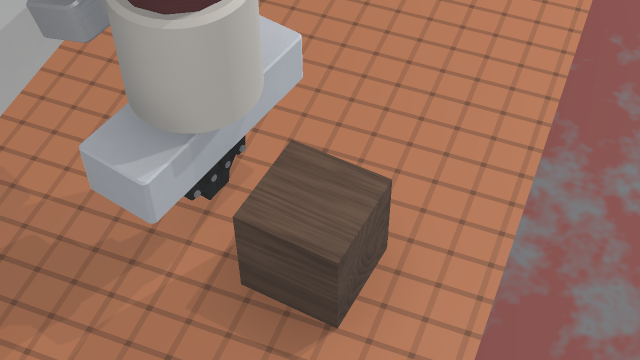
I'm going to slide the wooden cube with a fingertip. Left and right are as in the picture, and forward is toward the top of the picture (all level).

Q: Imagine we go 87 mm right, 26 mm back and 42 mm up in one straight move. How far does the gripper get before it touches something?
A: About 37 mm
